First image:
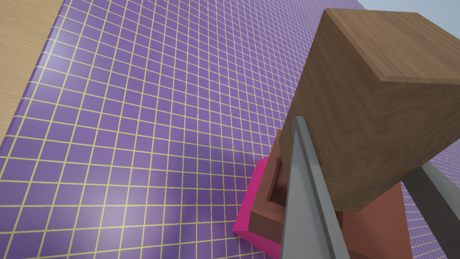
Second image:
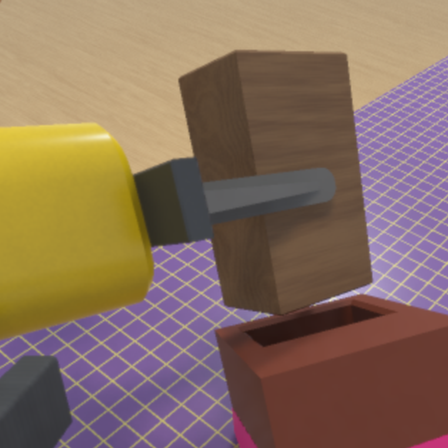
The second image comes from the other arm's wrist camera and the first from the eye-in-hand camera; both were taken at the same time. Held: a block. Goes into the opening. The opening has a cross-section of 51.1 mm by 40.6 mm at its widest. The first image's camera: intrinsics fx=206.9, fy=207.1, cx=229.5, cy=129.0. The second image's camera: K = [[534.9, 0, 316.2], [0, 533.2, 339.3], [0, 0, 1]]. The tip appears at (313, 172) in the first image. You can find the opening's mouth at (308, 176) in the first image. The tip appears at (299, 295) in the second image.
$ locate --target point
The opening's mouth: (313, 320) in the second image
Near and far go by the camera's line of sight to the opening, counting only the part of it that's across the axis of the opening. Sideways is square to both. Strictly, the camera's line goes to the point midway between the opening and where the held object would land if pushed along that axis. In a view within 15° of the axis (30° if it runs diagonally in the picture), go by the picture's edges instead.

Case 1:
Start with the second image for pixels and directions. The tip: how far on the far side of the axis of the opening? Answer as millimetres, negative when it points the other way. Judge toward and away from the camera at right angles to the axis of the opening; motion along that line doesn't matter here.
-1.3
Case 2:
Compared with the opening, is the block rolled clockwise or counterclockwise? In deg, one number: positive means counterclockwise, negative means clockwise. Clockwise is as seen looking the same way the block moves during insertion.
21
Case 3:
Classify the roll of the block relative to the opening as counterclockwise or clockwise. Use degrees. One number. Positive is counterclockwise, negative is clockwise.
21
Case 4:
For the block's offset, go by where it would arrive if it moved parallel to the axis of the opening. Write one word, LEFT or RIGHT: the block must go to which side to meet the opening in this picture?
RIGHT
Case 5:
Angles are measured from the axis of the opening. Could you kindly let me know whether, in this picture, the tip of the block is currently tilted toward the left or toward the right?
The tip is tilted toward the left.
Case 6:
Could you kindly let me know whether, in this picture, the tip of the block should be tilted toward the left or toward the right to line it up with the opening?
The tip should be tilted toward the right.
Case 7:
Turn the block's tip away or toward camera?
toward
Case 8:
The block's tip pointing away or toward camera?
away
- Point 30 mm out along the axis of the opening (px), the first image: (322, 149)
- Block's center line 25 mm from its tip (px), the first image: (329, 148)
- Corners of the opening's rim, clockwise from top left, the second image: (242, 327), (350, 300), (391, 312), (265, 345)
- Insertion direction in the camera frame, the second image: [0.18, 0.95, 0.25]
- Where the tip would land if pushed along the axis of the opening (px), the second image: (304, 322)
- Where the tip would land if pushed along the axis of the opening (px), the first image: (308, 181)
